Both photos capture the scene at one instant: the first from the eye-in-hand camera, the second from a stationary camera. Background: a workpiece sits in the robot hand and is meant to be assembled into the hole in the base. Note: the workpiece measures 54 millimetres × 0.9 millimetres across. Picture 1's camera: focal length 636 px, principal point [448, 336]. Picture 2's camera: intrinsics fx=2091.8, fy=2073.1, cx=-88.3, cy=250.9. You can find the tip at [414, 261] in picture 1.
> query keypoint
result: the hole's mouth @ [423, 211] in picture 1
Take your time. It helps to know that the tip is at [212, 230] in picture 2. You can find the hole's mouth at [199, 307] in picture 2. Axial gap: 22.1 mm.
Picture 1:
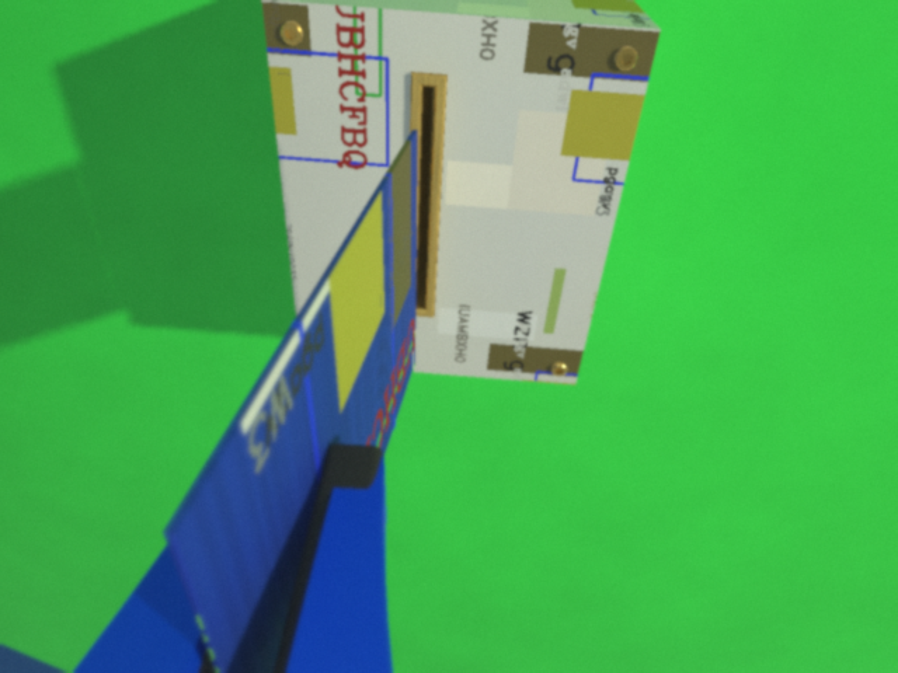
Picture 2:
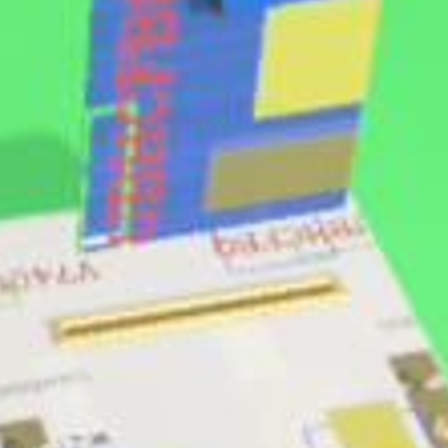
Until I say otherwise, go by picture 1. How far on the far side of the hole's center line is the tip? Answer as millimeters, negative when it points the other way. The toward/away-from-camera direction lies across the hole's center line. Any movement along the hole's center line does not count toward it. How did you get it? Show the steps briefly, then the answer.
Picture 1: tip at [414, 261], hole at [423, 211]
Picture 2: tip at [212, 230], hole at [199, 307]
Let g be the gap along the axis, d the offset away from picture 1's camera, and s the offset to the right in picture 1
s ≈ 0.0 mm
In picture 1 it looks 10.1 mm out along the axis: 0.45 g + 0.89 d = 10.1
In picture 2 it looks 14.9 mm out along the axis: 0.67 g - 0.22 d - 0.7 s = 14.9
Solving: g = 22.3 mm, d = 0.1 mm
Answer: 0.1
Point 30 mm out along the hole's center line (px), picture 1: [410, 281]
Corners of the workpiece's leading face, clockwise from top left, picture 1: [412, 136], [417, 137], [415, 359], [411, 358]
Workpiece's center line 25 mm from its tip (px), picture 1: [384, 333]
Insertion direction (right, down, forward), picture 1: [0.06, -0.61, 0.79]
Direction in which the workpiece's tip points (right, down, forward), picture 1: [0.16, -0.59, 0.79]
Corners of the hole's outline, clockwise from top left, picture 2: [62, 325], [329, 280], [334, 289], [66, 335]
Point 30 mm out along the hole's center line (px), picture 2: [217, 201]
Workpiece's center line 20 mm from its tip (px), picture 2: [221, 148]
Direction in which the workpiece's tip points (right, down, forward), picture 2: [0.01, 0.76, 0.65]
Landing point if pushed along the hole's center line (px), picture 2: [199, 307]
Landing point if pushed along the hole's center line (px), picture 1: [423, 212]
